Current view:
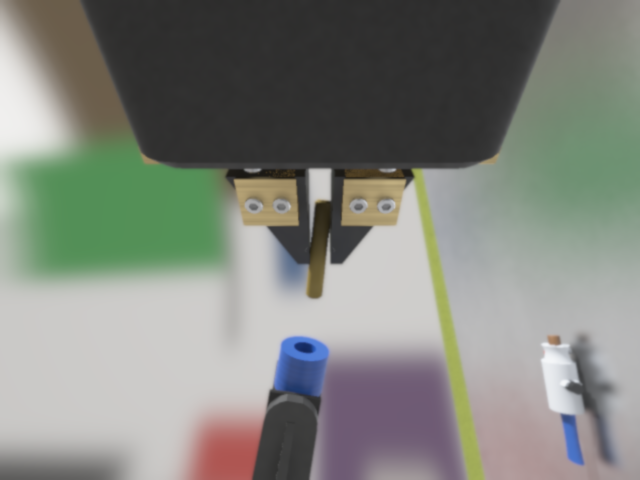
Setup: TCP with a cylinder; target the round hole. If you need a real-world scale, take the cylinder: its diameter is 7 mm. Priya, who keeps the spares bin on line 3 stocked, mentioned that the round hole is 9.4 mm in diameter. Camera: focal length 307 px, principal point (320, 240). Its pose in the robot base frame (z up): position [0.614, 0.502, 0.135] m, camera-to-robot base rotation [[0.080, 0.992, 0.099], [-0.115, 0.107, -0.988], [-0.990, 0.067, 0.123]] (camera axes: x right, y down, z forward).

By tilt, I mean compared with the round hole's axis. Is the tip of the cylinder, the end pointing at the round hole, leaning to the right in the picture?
Yes

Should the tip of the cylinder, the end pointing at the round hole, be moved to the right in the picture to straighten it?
No

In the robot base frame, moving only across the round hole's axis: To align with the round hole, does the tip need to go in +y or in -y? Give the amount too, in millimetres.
3.4 mm +y

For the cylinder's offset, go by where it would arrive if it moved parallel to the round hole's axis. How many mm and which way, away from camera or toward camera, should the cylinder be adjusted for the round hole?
3.5 mm toward the camera.

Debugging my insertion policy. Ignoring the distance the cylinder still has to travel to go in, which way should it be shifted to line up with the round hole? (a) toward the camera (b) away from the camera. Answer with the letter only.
a

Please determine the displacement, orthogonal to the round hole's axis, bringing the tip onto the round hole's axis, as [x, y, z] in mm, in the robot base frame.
[0.1, 3.4, -0.5]

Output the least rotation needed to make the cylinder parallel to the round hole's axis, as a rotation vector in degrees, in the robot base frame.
[-1, -4, 3]

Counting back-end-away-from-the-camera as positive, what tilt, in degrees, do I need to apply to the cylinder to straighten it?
3 degrees

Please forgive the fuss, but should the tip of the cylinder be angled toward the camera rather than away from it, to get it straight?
Yes

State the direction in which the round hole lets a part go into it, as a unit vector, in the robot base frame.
[0.97, 0.00, 0.25]

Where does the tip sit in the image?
(313, 296)

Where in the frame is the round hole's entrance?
(305, 347)

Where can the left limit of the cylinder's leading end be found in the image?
(307, 296)

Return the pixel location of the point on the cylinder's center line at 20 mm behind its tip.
(318, 249)

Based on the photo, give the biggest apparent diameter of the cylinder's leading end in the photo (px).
12

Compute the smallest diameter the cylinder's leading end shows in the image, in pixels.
4

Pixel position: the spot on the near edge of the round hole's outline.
(304, 353)

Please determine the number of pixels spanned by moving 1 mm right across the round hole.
2.4

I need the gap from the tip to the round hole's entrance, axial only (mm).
20.6

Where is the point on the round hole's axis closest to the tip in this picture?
(313, 299)

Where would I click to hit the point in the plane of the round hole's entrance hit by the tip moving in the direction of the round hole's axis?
(305, 343)
